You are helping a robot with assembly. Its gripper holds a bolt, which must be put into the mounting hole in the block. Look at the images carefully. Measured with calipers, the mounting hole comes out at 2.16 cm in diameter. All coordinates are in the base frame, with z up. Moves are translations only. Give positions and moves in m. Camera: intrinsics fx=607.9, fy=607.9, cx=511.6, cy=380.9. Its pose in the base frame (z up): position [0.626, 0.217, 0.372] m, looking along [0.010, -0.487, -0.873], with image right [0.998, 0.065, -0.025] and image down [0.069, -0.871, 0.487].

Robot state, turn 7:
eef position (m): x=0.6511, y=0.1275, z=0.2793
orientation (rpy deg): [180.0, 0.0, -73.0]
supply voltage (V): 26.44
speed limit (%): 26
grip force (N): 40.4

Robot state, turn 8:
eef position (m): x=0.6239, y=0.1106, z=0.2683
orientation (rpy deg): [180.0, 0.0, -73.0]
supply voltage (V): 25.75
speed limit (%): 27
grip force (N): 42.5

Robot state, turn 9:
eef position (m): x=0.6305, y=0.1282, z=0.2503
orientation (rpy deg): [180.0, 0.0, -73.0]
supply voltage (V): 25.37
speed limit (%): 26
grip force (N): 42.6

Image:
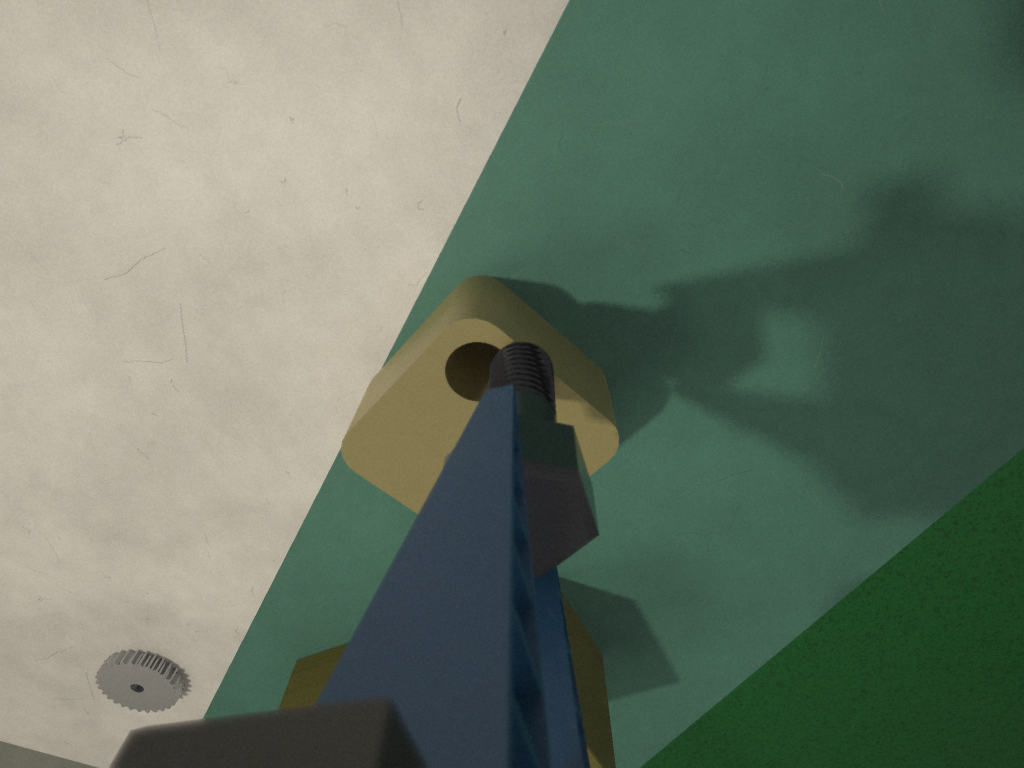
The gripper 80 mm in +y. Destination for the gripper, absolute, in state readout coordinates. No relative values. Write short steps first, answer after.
Now at x=0.6305, y=0.1282, z=0.2503
Move by x=0.0000, y=0.0800, z=0.0000
x: 0.6305 + 0.0000 = 0.6305
y: 0.1282 + 0.0800 = 0.2082
z: 0.2503 + 0.0000 = 0.2503
Answer: x=0.6305, y=0.2082, z=0.2503
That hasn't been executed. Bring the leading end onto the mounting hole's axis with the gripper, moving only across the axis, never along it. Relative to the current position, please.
x=-0.0135, y=-0.0034, z=0.0000
